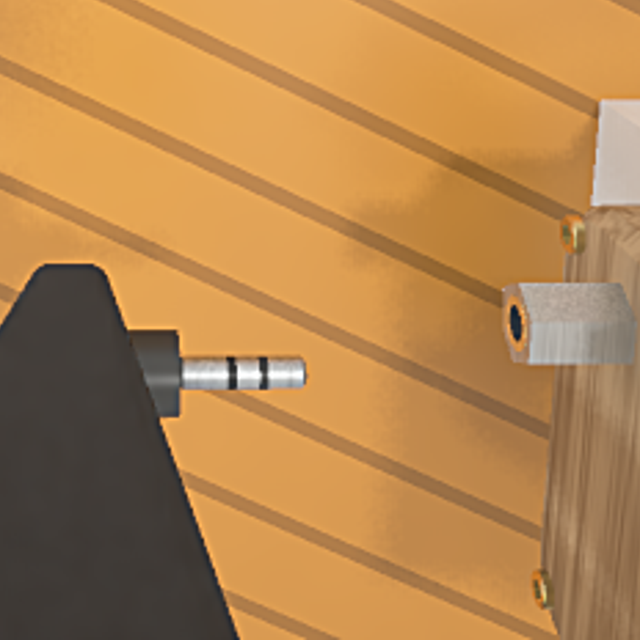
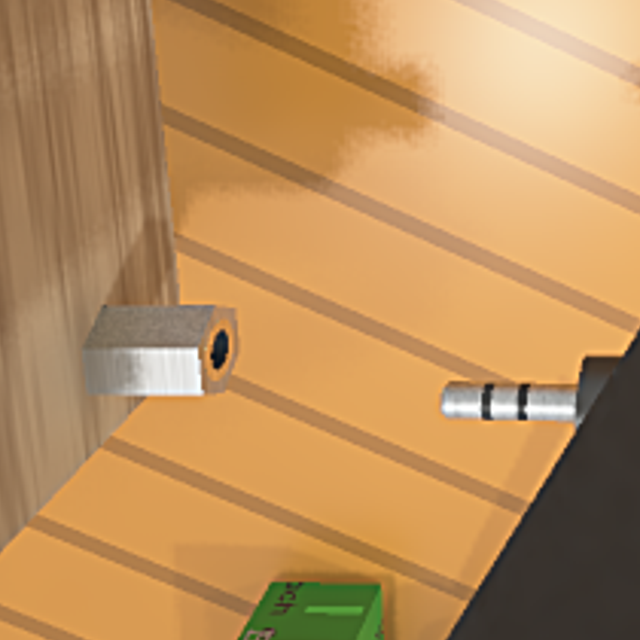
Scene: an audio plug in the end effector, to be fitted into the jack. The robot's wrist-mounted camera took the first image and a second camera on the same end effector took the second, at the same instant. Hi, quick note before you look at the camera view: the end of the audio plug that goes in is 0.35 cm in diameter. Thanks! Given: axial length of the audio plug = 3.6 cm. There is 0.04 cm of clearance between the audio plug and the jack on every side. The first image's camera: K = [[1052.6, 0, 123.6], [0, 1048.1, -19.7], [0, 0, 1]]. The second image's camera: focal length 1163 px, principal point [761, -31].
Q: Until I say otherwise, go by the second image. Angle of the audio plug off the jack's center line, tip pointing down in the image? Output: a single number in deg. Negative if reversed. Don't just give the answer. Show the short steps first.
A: Tip at [443, 399]
10 mm back along its center line: [543, 402]
If it were straight, that would be at [544, 399]
The difference has a component of 2.5 px down in the image
At about 10.74 px/mm, that's 2.5 / 10.74 = 0.2 mm
Its rear end leans asin(0.2 / 10) = 1° that way, so its tip points up in the image
Final answer: -1
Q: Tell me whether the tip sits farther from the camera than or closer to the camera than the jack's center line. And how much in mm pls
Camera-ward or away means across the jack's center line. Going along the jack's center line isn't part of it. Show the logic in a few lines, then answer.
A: The second image: tip at [443, 399], jack at [219, 349]
The first image: tip at [304, 372], jack at [516, 323]
Let g be the gap along the axis, d the offset away from the second image's camera, and s the offset downward in the second image
s ≈ 4.9 mm
In the second image it looks 21.0 mm out along the axis: 0.92 g + 0.4 d - 0.01 s = 21.0
In the first image it looks 5.1 mm across the axis (down is positive): -0.85 d - 0.52 s = 5.1
Solving: g = 26.8 mm, d = -9.0 mm
Final answer: 9.0 mm closer
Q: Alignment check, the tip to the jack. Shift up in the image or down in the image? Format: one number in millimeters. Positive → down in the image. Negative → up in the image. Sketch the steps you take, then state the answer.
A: Tip at [443, 399], jack at [219, 349]
Gap along the axis ≈ 27.0 mm
Pushed straight in, it lands at [172, 400]
Its miss has a component of 50.7 px down in the image
Scale that way ≈ 10.31 px/mm
Offset = 50.7 / 10.31 = 4.9 mm
Final answer: -4.9
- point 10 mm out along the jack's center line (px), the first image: [432, 323]
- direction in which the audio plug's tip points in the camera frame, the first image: [1.00, 0.00, 0.03]
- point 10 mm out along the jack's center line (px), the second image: [312, 349]
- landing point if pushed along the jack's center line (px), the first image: [549, 372]
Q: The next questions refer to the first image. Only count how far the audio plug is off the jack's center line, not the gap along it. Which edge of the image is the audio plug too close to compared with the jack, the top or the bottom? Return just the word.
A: bottom
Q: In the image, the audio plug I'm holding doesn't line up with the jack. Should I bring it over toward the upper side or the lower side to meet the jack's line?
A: upper
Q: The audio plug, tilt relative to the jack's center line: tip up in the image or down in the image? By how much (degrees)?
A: 0°
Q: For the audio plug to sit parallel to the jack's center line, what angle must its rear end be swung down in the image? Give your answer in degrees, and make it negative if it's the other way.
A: 0
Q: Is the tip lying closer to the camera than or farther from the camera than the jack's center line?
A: closer
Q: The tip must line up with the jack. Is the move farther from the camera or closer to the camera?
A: farther
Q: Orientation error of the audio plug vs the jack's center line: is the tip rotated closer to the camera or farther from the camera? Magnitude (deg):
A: 2° farther
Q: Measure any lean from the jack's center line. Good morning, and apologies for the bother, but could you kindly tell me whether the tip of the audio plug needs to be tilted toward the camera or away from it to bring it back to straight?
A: Toward
